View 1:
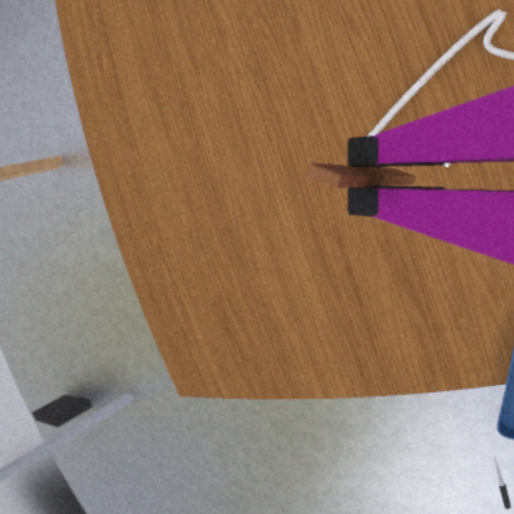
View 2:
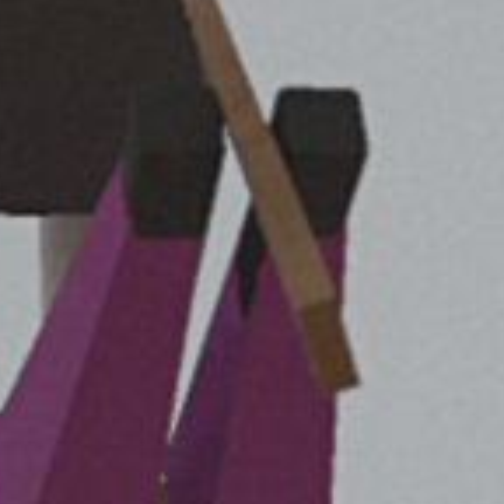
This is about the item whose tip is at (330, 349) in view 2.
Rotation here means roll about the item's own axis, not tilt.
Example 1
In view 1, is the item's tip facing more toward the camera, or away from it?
away
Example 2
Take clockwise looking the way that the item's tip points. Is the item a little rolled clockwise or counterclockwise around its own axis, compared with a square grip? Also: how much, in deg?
clockwise, 19°
